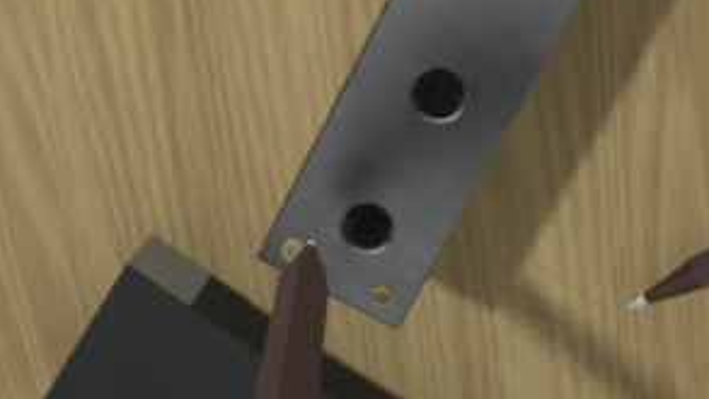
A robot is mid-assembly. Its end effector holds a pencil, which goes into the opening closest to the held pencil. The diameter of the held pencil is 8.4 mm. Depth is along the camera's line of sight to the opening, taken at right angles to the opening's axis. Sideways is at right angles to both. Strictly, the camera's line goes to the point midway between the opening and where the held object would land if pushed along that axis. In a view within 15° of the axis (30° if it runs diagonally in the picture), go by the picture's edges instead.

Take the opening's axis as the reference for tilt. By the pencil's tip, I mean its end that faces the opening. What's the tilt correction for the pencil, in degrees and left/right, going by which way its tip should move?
7° right
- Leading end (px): (310, 241)
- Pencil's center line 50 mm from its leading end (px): (288, 387)
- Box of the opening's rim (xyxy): [342, 204, 391, 251]
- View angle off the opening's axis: 24 deg
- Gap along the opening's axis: 8.2 mm
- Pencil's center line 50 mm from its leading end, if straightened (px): (239, 383)
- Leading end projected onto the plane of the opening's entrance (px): (319, 224)
